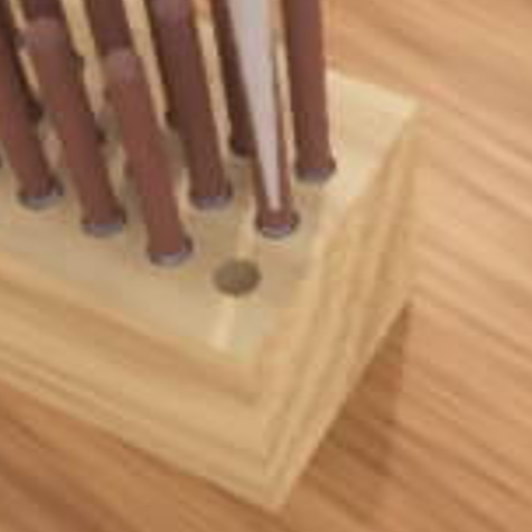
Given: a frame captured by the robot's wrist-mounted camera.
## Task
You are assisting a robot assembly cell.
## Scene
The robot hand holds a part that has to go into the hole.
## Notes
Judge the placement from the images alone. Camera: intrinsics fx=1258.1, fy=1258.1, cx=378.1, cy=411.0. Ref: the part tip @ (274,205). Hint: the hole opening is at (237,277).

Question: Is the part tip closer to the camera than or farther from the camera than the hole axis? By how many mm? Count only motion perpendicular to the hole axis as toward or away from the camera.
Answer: closer, 16.5 mm
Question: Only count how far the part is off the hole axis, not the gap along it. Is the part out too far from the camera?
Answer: No
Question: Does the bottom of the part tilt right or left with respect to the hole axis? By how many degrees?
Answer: 0 degrees
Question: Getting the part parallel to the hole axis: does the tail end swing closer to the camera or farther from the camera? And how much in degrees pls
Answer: farther, 1 degree
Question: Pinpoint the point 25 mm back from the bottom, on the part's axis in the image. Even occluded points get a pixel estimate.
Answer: (254,47)
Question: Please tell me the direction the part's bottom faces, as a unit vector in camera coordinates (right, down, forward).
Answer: [0.01, 0.48, 0.88]
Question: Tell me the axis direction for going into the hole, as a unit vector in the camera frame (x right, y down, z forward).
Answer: [0.01, 0.49, 0.87]
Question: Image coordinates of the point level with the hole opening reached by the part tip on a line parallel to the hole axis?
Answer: (295,365)
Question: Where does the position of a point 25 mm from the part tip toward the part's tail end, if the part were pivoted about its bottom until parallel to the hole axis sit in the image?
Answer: (253,45)
